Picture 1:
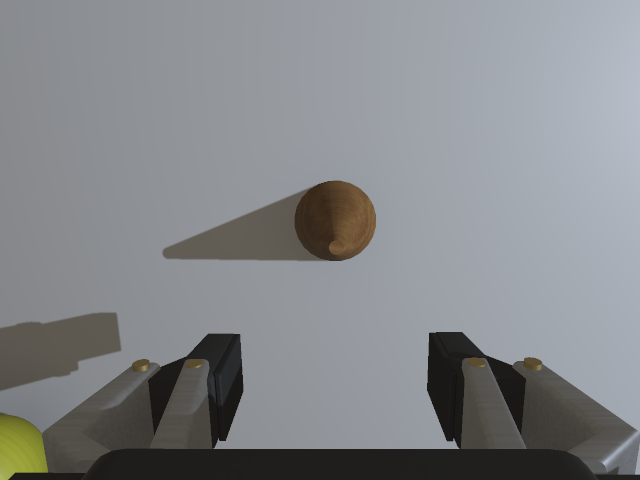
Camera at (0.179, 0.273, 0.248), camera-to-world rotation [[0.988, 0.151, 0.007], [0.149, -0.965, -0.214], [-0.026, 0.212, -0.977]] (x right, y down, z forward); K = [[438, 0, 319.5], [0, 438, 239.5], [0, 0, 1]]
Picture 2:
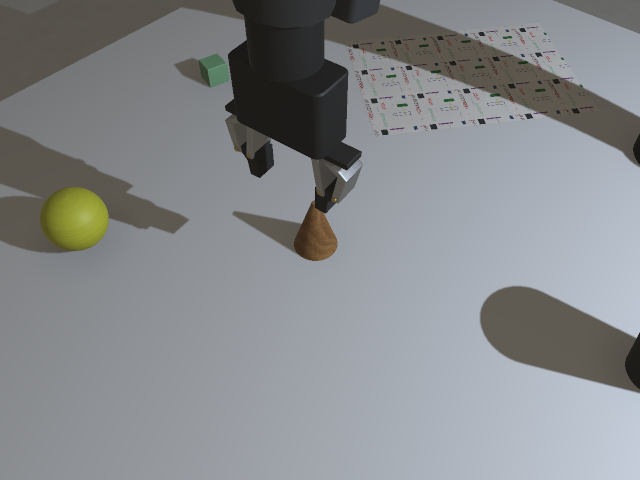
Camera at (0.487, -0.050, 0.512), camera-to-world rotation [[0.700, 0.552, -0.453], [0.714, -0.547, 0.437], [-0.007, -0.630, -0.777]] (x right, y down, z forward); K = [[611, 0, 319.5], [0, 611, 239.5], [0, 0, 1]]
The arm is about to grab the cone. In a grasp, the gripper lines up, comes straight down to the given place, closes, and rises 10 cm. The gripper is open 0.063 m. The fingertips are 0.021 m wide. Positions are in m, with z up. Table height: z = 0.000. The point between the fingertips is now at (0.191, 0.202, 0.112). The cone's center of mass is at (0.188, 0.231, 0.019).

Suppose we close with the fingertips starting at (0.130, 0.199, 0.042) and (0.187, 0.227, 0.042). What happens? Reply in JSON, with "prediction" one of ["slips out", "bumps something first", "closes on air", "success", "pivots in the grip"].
{"prediction": "bumps something first"}
